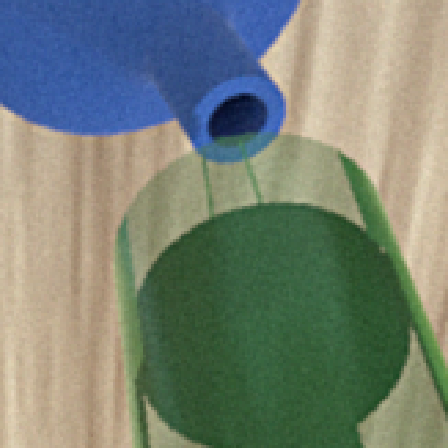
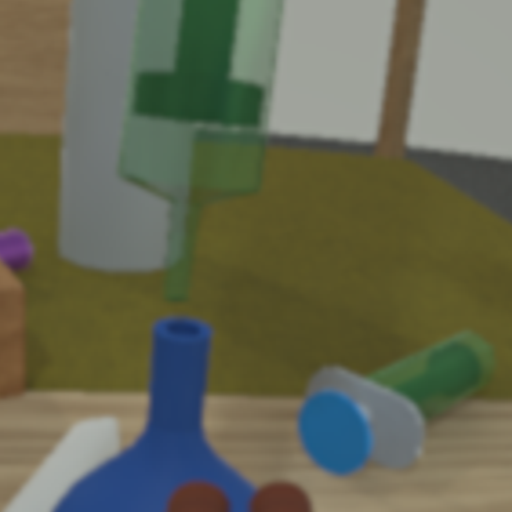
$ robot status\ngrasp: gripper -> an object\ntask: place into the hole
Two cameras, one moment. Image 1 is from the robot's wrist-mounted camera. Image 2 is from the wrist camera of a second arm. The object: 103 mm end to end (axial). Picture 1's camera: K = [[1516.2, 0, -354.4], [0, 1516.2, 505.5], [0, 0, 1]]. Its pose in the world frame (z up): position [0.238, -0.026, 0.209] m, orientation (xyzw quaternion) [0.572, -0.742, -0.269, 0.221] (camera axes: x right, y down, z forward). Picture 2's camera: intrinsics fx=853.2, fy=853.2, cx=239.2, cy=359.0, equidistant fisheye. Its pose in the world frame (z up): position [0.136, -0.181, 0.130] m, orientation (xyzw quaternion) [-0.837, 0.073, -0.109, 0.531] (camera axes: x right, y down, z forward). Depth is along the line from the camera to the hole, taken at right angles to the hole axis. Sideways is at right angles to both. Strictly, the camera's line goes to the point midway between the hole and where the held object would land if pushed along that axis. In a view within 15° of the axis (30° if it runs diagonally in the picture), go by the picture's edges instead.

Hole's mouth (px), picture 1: (237, 120)
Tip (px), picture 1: (223, 156)
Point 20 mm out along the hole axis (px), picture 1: (314, 232)
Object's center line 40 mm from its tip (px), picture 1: (284, 410)
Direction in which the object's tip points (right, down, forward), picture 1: [0.18, -0.63, 0.76]
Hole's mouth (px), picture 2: (182, 328)
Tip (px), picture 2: (175, 299)
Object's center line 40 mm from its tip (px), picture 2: (207, 32)
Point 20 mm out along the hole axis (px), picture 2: (194, 198)
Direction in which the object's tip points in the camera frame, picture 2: [-0.12, 0.97, 0.22]
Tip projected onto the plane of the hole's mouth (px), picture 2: (173, 322)
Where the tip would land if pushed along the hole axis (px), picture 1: (211, 136)

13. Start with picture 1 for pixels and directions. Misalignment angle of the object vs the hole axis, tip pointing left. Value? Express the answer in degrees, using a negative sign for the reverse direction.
-8

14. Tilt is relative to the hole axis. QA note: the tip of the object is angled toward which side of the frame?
Right

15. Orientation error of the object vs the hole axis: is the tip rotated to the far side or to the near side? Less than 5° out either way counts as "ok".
Far side
